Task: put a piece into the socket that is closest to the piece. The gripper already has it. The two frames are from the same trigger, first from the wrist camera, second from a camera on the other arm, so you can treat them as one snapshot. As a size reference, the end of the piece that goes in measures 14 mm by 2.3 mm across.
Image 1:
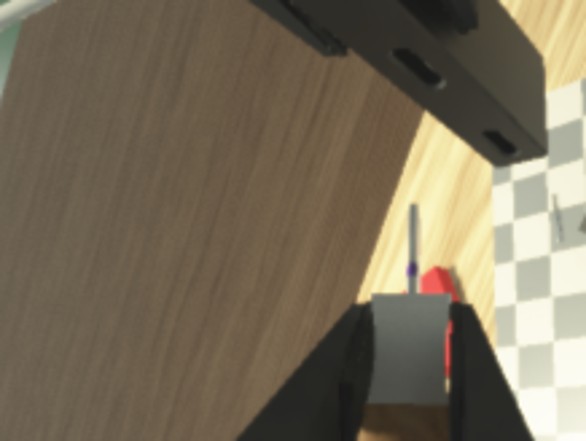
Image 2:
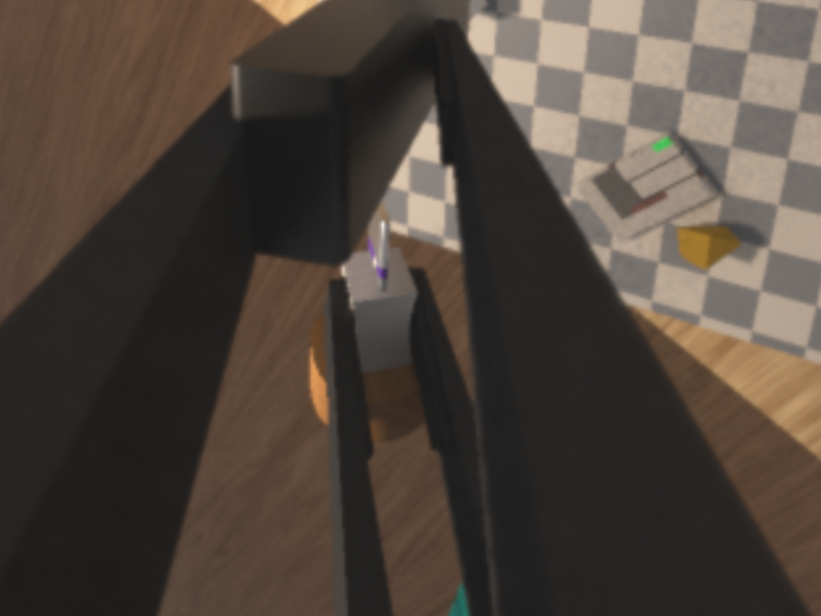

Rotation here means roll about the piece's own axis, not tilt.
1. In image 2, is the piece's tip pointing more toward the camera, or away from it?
Toward
